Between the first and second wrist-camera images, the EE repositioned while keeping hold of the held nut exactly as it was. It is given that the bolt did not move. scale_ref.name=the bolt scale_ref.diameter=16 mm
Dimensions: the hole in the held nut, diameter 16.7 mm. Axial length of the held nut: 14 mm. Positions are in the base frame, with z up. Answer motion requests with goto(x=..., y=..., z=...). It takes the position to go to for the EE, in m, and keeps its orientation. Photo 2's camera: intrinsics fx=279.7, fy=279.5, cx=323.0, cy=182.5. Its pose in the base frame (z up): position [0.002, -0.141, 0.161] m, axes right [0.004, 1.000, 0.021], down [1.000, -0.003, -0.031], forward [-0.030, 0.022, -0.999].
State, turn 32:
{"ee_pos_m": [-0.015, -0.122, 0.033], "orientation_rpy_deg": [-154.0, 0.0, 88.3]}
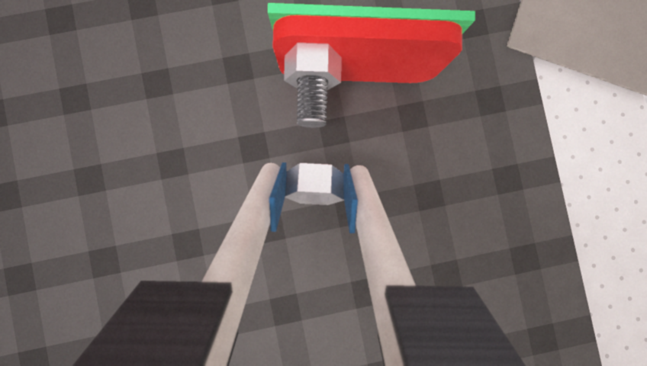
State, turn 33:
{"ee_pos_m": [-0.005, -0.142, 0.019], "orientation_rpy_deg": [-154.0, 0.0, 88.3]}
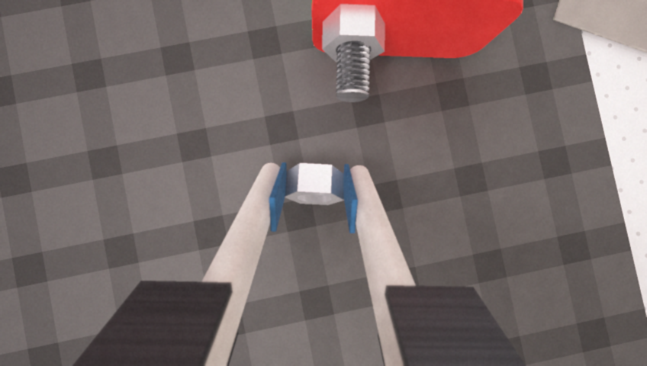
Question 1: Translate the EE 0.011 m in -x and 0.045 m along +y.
goto(x=-0.016, y=-0.097, z=0.019)
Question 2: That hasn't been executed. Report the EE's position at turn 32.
[-0.015, -0.122, 0.033]
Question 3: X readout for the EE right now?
-0.005 m
